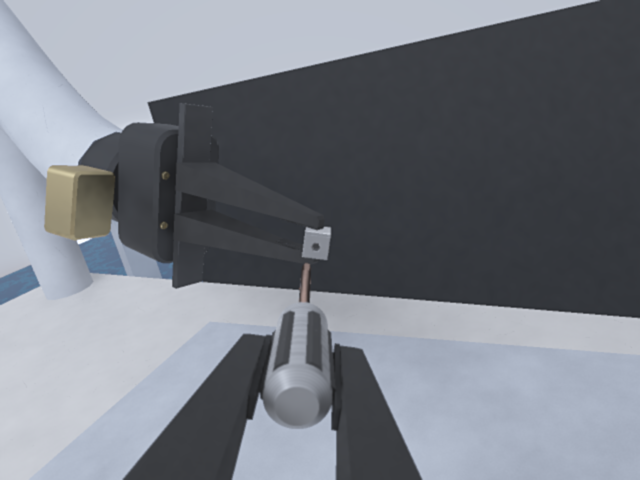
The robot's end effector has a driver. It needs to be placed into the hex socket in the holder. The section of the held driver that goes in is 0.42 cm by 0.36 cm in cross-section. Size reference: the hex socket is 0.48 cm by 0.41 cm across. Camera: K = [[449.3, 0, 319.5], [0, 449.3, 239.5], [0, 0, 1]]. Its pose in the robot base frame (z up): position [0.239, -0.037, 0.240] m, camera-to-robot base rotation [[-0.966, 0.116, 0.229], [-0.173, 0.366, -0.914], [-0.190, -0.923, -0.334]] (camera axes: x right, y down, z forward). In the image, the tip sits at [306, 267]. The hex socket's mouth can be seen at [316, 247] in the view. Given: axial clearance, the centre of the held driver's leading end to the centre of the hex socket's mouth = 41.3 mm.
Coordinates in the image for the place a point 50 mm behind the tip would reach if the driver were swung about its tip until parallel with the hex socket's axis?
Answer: [299, 315]

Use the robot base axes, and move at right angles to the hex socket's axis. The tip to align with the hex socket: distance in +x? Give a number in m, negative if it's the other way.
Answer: -0.003

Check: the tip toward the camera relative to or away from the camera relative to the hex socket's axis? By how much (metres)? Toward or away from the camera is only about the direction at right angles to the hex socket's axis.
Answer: toward, 0.003 m

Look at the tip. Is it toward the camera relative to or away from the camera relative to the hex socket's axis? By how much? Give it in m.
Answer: toward, 0.003 m

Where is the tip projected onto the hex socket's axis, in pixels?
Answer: [313, 273]

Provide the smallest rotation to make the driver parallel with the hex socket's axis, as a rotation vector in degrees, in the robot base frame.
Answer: [-1, 0, -2]

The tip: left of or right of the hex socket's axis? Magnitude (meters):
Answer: left, 0.003 m

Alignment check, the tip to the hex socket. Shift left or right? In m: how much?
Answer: right, 0.003 m

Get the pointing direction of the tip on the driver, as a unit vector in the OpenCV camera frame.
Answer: [-0.01, -0.24, 0.97]

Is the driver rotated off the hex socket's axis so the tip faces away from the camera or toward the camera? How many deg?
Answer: away, 1.9°

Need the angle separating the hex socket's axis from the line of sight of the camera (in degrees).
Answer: 16.5°

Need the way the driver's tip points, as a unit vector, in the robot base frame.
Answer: [0.20, -0.97, -0.10]

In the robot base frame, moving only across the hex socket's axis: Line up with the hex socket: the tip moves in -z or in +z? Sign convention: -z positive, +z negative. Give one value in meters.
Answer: 0.003

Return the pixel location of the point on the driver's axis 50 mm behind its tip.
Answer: [303, 311]

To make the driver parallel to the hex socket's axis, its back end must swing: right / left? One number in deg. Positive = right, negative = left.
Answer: -1.3

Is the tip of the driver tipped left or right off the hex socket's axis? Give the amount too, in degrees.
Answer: left, 1.3°

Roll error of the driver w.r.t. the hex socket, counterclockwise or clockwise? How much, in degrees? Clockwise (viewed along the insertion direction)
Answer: Hard to tell from this view: probably between 11.0° clockwise and 21.0° counterclockwise. A closer look or another angle would help.

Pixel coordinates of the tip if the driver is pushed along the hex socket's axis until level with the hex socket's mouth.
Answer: [310, 242]
